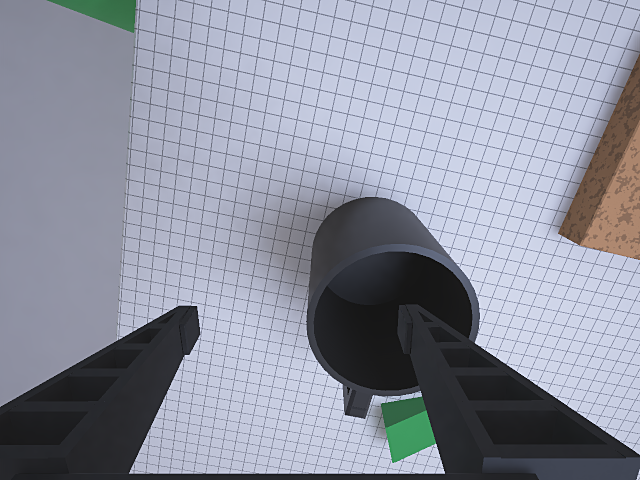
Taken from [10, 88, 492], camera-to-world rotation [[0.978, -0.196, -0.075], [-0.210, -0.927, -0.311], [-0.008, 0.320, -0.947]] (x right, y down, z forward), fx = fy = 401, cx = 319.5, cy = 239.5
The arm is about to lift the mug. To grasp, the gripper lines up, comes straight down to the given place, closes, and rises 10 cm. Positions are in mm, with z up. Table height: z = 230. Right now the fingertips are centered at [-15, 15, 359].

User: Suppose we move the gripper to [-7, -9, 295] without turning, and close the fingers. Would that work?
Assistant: Yes.

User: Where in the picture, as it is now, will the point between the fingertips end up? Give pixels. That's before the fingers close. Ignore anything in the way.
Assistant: [329, 295]

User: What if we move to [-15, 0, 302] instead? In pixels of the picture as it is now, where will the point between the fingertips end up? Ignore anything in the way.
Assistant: [311, 288]

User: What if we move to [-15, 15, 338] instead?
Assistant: [301, 295]

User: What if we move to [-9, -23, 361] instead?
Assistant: [333, 401]

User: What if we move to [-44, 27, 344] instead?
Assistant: [225, 289]
